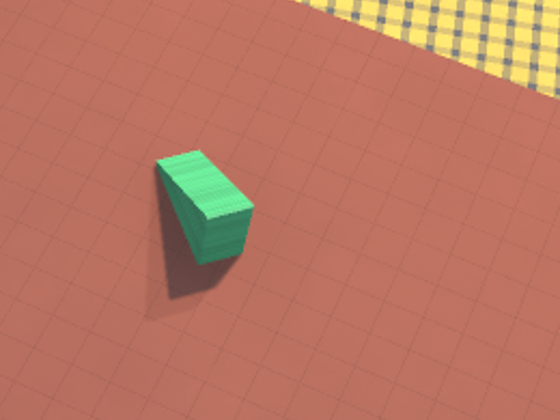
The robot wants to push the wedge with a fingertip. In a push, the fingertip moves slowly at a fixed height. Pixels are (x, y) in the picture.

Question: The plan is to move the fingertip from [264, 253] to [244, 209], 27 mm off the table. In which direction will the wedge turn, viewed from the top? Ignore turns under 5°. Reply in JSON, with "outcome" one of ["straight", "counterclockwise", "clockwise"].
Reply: {"outcome": "counterclockwise"}
